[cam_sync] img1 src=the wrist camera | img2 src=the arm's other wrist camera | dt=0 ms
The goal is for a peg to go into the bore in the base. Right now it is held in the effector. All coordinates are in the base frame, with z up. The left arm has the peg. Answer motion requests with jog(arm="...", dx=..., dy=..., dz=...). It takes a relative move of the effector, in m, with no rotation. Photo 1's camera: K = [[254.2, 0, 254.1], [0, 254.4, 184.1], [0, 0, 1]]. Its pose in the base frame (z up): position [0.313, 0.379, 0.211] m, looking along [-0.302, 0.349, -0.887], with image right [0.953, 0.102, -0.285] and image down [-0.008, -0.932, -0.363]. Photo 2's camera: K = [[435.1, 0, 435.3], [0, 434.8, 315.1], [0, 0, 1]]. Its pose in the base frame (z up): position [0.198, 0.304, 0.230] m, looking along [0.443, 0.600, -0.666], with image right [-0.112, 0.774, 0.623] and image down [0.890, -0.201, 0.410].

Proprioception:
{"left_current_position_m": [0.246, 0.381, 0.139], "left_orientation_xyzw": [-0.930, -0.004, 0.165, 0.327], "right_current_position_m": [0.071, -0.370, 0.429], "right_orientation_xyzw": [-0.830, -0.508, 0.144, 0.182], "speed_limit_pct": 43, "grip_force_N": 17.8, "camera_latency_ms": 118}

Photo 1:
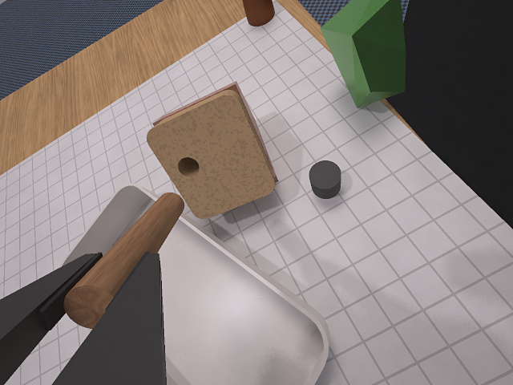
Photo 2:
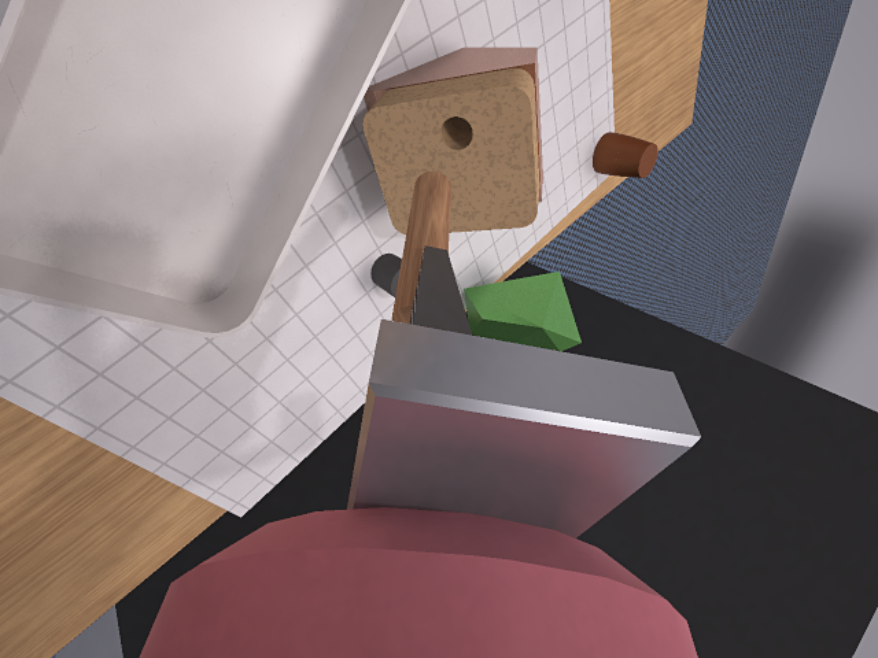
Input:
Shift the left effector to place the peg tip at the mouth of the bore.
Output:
jog(arm="left", dx=-0.017, dy=0.038, dz=-0.033)
